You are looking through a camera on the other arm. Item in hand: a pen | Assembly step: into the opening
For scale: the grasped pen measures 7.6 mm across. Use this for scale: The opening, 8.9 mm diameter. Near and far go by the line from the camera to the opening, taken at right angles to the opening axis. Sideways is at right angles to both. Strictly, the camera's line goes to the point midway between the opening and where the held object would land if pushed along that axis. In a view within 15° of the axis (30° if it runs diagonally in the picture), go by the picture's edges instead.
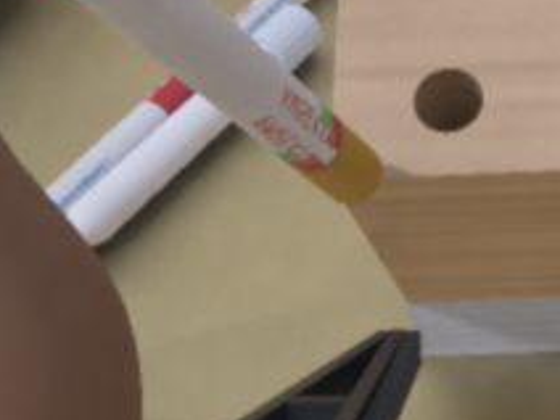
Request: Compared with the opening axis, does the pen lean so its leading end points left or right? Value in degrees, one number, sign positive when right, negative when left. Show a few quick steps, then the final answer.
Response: Leading end at [356, 177]
30 mm back along its center line: [245, 83]
If it were straight, that would be at [295, 73]
The difference has a component of 49.8 px left
At about 10.02 px/mm, that's 49.8 / 10.02 = 5.0 mm
Its tail end leans asin(5.0 / 30) = 10° that way, so its leading end points right
Answer: 10

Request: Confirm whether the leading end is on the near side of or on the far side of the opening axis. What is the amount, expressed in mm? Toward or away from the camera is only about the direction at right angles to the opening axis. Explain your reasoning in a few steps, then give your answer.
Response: Leading end at [356, 177], opening at [448, 100]
Gap along the axis ≈ 4.1 mm
Pushed straight in, it lands at [362, 188]
Its miss has a component of 45.0 px to the near side
Scale that way ≈ 7.35 px/mm
Offset = 45.0 / 7.35 = 6.1 mm
Answer: near side, 6.1 mm

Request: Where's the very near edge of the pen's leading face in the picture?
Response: [364, 196]

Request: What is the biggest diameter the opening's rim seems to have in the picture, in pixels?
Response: 71 px

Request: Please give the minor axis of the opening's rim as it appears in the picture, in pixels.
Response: 64 px

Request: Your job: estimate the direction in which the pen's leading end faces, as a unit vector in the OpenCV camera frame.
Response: [0.20, 0.34, 0.92]

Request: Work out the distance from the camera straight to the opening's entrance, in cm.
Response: 18.8 cm

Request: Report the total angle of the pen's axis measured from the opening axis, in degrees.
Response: 10°
